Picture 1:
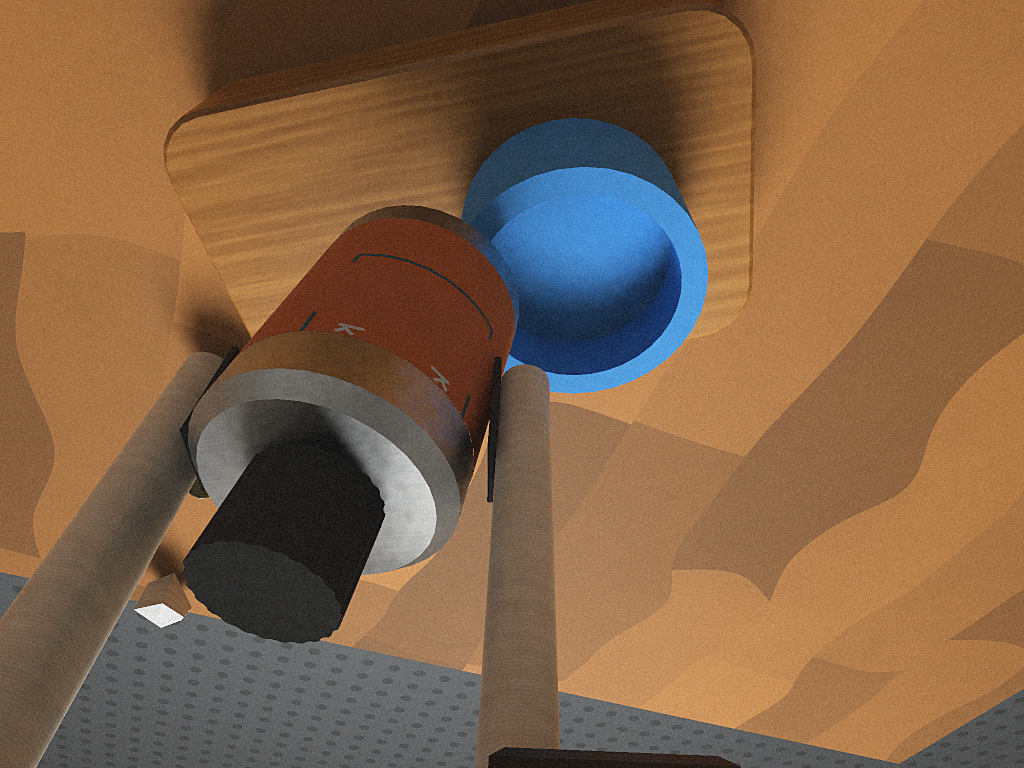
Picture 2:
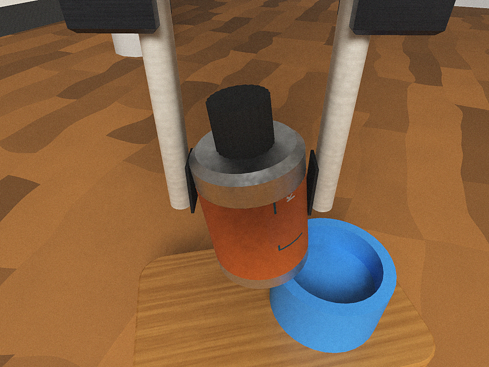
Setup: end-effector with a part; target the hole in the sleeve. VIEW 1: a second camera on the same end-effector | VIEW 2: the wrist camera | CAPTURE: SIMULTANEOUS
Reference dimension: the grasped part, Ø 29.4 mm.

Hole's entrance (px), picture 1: [577, 293]
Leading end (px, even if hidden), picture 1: [425, 292]
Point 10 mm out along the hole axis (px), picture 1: [582, 328]
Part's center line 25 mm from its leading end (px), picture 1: [371, 394]
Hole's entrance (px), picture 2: [333, 259]
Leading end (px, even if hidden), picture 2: [262, 253]
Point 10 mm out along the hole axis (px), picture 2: [338, 239]
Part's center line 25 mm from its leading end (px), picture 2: [253, 195]
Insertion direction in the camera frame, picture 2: [-0.01, 0.79, 0.62]
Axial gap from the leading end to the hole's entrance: 2.0 mm
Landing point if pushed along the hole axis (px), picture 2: [262, 257]
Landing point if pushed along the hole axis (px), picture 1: [427, 286]

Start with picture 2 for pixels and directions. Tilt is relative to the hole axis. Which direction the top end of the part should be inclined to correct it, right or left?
It should be inclined to the right.

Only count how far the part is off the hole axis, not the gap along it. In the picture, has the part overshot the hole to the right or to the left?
It has overshot to the left.
